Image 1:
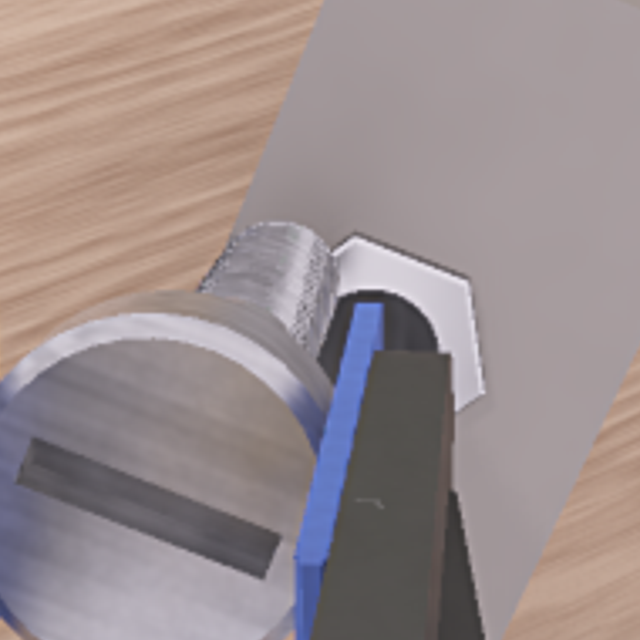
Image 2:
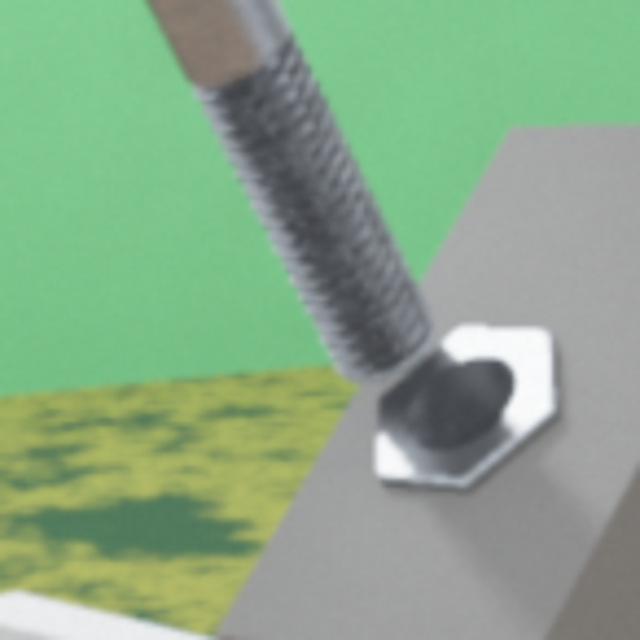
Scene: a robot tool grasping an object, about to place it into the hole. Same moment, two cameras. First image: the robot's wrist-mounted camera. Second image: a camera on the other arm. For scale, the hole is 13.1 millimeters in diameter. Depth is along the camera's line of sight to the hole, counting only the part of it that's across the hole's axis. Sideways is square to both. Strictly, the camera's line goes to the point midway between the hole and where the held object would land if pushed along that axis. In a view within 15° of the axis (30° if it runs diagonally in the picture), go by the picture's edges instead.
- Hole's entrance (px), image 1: [372, 352]
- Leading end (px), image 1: [278, 280]
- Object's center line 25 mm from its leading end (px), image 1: [246, 337]
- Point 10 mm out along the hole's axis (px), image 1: [362, 393]
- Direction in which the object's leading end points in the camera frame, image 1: [-0.03, -0.11, 0.99]
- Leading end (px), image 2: [388, 350]
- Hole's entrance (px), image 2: [462, 402]
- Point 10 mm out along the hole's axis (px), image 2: [419, 338]
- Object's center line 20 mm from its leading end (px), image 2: [311, 198]
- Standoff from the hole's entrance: 3 mm
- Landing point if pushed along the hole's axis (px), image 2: [399, 366]
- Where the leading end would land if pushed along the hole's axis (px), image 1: [282, 271]

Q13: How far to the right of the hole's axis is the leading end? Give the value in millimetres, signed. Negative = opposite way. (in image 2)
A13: -3

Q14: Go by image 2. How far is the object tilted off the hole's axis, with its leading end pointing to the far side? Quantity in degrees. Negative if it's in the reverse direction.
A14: -7

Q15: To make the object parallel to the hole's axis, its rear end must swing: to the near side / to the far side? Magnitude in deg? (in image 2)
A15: 7 deg to the near side

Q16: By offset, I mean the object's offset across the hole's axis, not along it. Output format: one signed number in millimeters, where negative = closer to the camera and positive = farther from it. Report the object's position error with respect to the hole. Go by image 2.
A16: 11

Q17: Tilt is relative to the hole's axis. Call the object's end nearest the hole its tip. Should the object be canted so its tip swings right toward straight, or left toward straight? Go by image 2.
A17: Right

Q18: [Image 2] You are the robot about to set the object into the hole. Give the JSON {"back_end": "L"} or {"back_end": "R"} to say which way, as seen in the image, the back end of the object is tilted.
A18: {"back_end": "R"}

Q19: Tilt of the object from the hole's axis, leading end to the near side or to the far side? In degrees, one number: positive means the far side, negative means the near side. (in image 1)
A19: 10

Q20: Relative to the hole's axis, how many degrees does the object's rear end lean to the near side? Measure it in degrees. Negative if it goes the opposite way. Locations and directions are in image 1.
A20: 10

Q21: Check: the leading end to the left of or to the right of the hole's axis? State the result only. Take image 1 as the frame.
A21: Left

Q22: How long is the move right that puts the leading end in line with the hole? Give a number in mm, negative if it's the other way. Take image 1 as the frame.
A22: 11
